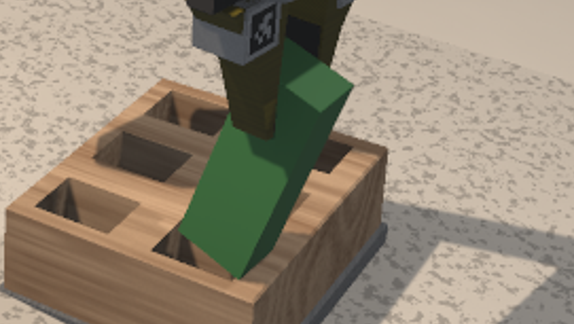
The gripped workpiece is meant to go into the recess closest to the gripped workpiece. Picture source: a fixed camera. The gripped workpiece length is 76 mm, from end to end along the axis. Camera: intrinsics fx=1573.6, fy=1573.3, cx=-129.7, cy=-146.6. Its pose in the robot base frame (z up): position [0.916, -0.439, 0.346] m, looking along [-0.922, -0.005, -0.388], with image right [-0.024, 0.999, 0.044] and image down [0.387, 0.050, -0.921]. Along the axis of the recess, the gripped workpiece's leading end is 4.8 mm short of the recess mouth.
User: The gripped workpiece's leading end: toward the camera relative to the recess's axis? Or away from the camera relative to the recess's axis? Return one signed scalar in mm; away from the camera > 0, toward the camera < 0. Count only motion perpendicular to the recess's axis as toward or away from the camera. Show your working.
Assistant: Tip at (224, 241), recess at (206, 248)
Gap along the axis ≈ 4.8 mm
Pushed straight in, it lands at (223, 254)
Its miss has a component of 3.4 px toward the camera
Scale that way ≈ 1.78 px/mm
Offset = 3.4 / 1.78 = 1.9 mm
=> -1.9
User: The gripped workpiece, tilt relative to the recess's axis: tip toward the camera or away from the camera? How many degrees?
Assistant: 14 deg away
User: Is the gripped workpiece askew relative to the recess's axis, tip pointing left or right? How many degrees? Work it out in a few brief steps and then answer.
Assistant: Tip at (224, 241)
50 mm back along its center line: (274, 134)
If it were straight, that would be at (233, 102)
The difference has a component of 41.9 px right
At about 3.4 px/mm, that's 41.9 / 3.4 = 12.3 mm
Its back end leans asin(12.3 / 50) = 14° that way, so its tip points left
=> 14 deg left
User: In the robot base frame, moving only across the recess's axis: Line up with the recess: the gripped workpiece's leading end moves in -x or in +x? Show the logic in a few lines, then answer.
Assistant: Move right ≈ -5.4 mm, along [0.21, 0.97, 0.07]
Move away from the camera ≈ 1.9 mm, along [-0.98, 0.21, -0.03]
x: -5.4 × 0.21 + 1.9 × -0.98 = -3.0 mm
=> -x
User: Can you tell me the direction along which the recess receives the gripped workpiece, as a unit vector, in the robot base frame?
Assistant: [0.05, 0.06, -1.00]
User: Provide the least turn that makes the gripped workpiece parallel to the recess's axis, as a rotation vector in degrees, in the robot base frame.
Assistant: [11, -17, -1]
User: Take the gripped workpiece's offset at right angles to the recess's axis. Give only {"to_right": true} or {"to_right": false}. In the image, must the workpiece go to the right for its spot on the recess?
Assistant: {"to_right": false}
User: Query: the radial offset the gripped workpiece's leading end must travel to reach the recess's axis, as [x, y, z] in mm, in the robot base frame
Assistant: [-3.0, -4.9, -0.5]
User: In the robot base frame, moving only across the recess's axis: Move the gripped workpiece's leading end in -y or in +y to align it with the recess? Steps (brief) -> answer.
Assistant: Move right ≈ -5.4 mm, along [0.21, 0.97, 0.07]
Move away from the camera ≈ 1.9 mm, along [-0.98, 0.21, -0.03]
y: -5.4 × 0.97 + 1.9 × 0.21 = -4.8 mm
=> -y
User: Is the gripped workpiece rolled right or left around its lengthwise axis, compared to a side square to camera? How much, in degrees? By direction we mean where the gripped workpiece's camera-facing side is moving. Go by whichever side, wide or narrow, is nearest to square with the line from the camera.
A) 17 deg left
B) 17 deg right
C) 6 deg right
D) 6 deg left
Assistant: A
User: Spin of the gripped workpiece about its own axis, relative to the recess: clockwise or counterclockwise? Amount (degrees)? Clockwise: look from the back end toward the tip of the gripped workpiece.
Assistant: 7 deg clockwise
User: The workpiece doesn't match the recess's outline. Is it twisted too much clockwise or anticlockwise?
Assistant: clockwise
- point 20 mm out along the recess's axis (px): (210, 194)
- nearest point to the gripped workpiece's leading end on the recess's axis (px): (207, 235)
